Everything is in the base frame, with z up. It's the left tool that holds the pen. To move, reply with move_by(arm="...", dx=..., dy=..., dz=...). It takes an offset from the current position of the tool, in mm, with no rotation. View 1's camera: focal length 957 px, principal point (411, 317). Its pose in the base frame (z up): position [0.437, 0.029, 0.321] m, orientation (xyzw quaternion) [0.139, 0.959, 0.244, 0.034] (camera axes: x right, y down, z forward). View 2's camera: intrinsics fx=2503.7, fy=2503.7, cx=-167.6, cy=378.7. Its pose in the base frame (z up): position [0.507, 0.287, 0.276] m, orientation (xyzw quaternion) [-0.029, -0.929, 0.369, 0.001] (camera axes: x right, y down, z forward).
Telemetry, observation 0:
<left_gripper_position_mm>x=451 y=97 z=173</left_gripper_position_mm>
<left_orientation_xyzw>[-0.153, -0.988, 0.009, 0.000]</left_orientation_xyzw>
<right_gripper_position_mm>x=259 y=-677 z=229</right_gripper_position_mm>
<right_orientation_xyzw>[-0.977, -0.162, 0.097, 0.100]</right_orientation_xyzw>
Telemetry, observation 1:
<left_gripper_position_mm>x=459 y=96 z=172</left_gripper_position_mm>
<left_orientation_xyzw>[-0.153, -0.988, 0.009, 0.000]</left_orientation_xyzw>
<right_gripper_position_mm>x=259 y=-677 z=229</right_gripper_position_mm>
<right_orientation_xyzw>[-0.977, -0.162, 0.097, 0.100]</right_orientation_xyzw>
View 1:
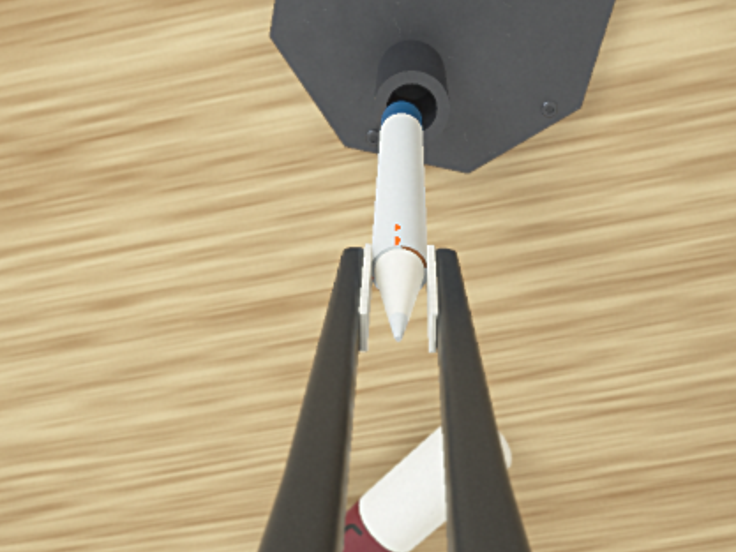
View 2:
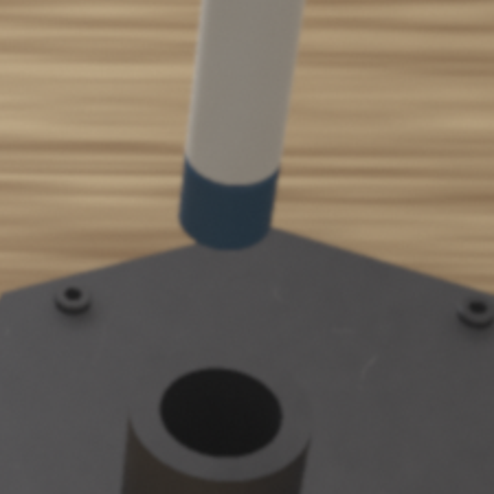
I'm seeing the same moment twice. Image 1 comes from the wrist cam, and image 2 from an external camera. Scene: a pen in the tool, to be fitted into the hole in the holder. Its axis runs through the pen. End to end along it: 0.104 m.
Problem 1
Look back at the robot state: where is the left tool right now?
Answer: x=459 y=96 z=172

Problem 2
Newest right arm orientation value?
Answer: [-0.977, -0.162, 0.097, 0.100]
